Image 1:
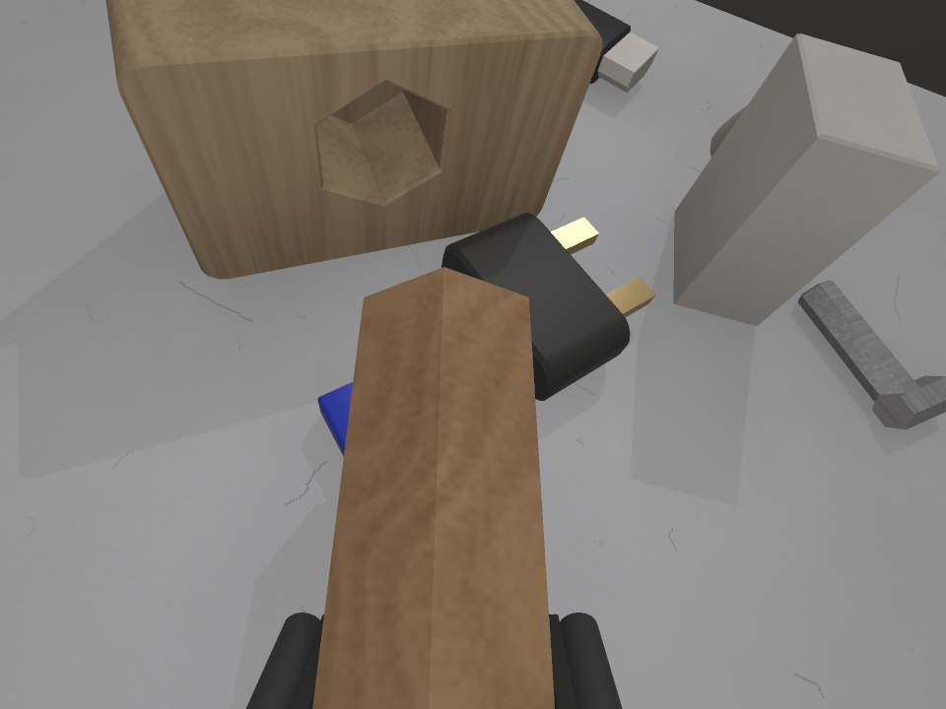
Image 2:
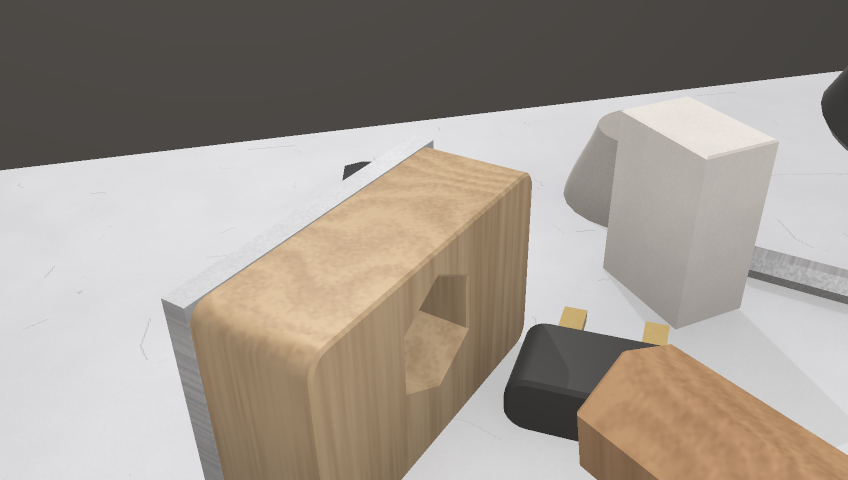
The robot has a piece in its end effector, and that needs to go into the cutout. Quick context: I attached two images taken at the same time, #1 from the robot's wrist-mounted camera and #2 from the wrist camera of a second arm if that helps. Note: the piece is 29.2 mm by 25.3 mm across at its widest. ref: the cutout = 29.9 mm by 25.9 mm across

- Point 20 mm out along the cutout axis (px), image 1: [415, 223]
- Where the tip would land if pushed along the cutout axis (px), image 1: [374, 142]
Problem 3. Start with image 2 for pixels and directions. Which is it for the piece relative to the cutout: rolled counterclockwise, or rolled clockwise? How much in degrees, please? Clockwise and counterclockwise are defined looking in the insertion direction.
9.2° counterclockwise
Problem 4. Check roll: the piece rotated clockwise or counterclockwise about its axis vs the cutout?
Counterclockwise
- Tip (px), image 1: [448, 318]
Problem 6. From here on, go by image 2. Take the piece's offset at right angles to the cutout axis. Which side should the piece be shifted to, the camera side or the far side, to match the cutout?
The far side, 3.1 mm.
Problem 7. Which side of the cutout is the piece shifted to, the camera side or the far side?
The camera side, 3.1 mm.
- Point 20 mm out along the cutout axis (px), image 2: [519, 363]
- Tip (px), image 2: [622, 401]
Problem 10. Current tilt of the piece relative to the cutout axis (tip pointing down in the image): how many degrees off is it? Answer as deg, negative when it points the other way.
-14.4
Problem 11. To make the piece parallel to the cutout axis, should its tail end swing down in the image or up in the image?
Up
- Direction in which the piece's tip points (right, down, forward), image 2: [-0.58, -0.41, 0.70]
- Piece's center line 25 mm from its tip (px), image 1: [444, 466]
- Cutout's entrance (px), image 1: [384, 150]
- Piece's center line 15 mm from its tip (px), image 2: [685, 448]
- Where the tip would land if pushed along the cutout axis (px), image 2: [433, 329]
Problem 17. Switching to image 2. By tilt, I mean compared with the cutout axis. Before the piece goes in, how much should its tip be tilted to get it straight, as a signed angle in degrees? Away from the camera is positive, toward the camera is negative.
-16.0°
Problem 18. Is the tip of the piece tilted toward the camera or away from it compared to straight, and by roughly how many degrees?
Away from the camera, 16.0°
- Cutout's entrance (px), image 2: [439, 332]
